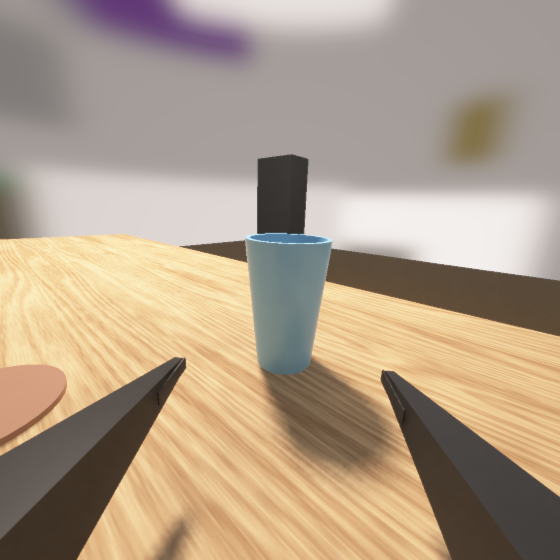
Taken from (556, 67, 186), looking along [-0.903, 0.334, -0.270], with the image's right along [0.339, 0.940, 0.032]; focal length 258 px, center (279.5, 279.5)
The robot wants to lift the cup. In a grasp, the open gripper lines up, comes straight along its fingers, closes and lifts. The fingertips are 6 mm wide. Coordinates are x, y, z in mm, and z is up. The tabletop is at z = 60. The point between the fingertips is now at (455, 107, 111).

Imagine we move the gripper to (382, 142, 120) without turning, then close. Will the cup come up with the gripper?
Yes.

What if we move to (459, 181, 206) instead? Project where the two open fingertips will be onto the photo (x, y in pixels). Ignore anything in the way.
(336, 166) and (545, 171)

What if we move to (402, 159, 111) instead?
(258, 311) and (388, 318)
